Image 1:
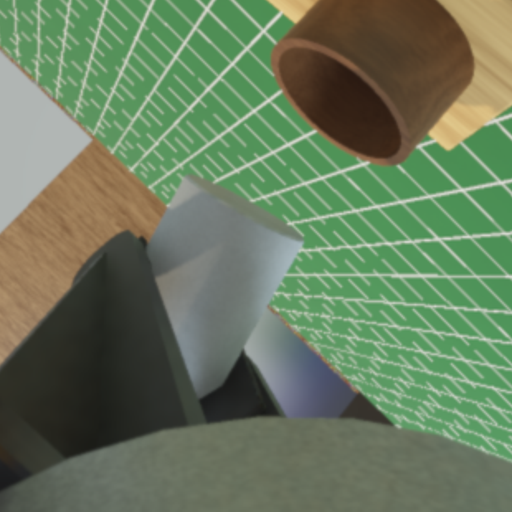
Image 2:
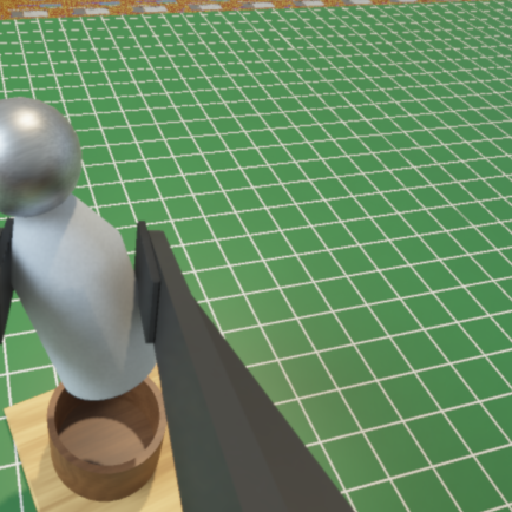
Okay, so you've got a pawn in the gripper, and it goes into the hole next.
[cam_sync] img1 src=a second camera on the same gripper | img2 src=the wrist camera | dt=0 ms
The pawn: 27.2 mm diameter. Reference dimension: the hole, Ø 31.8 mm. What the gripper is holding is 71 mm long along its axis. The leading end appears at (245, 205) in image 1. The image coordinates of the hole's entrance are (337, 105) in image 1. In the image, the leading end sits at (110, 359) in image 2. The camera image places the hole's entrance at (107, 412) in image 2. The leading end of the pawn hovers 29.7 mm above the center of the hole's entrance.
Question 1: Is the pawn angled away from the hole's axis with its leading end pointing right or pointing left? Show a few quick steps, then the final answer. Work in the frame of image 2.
Leading end at (110, 359)
50 mm back along its center line: (38, 194)
If it were straight, that would be at (117, 219)
The difference has a component of 83.8 px left
At about 4.9 px/mm, that's 83.8 / 4.9 = 17.1 mm
Its tail end leans asin(17.1 / 50) = 20° that way, so its leading end points right
So: Right

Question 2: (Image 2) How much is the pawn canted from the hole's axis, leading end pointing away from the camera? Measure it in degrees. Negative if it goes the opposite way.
-14
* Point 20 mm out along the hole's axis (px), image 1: (276, 172)
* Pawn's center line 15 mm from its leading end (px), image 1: (209, 269)
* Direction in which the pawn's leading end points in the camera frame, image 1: [0.48, -0.87, -0.12]
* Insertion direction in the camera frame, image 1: [0.67, -0.71, 0.22]
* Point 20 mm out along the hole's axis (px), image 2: (108, 378)
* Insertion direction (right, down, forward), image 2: [-0.07, 0.70, 0.71]
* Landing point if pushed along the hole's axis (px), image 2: (108, 414)
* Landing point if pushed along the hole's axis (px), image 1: (337, 103)
